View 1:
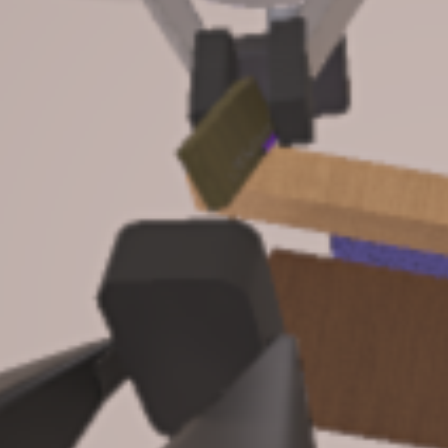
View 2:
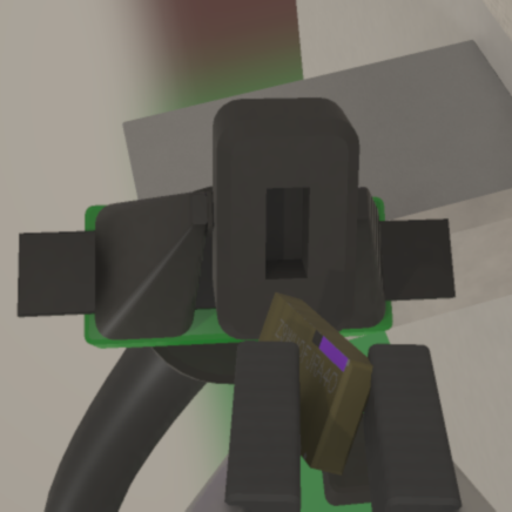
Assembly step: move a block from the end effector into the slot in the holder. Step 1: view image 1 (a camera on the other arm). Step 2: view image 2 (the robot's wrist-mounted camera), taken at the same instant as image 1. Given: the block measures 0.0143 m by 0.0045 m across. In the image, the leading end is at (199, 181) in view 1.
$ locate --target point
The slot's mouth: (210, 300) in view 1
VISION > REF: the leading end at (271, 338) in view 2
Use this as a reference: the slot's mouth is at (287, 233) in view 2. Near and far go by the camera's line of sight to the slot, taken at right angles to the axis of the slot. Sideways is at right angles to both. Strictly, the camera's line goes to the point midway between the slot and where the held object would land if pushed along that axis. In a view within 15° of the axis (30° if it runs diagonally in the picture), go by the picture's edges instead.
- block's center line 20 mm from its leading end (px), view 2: (314, 384)
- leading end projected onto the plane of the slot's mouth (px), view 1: (173, 274)
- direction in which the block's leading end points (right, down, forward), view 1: [-0.21, 0.62, -0.76]
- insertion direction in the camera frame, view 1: [-0.02, 0.75, -0.66]
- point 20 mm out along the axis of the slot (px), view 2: (303, 283)
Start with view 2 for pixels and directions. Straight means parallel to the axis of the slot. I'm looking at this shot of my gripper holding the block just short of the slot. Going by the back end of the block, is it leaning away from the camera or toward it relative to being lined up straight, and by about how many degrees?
Toward the camera, 7°
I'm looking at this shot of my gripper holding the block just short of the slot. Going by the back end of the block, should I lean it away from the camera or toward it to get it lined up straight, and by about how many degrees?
Away from the camera, 7°
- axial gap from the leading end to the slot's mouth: 24.5 mm
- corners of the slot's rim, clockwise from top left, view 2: (266, 188), (309, 187), (307, 278), (265, 279)
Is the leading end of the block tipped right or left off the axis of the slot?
left
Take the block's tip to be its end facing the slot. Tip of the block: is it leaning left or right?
Left.
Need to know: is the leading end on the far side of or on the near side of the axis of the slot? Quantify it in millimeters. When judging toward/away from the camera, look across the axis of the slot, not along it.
5.2 mm to the far side
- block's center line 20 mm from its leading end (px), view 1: (239, 132)
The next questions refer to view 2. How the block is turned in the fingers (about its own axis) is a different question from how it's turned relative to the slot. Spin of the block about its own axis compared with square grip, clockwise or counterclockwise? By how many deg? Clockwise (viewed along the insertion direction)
19° clockwise
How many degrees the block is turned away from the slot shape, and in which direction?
22° clockwise
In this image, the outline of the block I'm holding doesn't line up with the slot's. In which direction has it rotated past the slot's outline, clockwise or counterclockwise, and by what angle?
Clockwise, 22°.
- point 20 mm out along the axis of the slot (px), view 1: (229, 223)
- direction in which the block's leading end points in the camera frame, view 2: [-0.31, -0.08, 0.95]
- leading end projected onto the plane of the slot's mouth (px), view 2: (256, 270)
